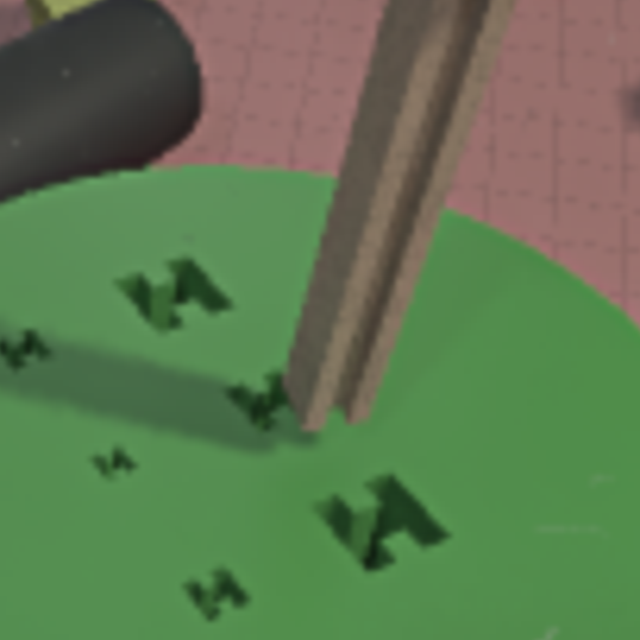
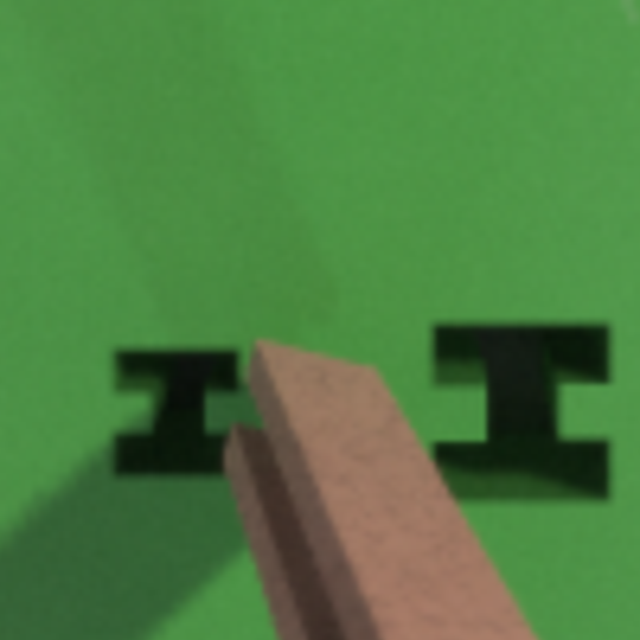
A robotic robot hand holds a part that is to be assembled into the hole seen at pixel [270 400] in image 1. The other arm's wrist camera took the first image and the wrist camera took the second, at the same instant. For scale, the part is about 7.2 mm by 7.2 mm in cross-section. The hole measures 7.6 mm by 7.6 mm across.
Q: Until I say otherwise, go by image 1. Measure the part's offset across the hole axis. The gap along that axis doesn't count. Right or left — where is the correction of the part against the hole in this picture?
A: Left

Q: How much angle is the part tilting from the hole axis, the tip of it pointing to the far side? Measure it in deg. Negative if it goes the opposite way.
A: 6

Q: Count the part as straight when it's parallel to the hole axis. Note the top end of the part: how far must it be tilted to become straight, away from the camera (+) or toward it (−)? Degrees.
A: 6°

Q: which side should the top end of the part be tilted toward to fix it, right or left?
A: left

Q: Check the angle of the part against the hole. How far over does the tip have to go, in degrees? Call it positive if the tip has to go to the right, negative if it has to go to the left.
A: +3°

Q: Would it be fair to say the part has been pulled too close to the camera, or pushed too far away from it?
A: pulled

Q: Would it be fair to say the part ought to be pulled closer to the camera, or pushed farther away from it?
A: pushed

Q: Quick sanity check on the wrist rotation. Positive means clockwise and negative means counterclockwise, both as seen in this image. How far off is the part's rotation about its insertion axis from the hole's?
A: 15°

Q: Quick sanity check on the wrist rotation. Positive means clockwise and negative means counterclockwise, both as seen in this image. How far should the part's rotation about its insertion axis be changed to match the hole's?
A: -15°
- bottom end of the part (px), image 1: (324, 400)
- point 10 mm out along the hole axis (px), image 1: (282, 332)
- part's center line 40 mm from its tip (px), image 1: (419, 96)
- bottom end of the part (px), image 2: (299, 413)
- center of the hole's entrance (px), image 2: (177, 413)
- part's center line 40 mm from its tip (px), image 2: (378, 593)
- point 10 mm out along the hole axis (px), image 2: (166, 445)
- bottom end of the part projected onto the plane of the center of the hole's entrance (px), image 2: (301, 396)
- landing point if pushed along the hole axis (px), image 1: (315, 439)

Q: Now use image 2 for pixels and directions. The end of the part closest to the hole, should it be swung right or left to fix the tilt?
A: It should be swung right.

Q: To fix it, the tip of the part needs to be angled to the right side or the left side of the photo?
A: It needs to be angled to the right side.

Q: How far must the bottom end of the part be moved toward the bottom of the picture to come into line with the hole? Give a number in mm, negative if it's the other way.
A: 1.0

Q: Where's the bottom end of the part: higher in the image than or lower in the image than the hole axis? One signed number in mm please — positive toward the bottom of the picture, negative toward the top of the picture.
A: -1.0
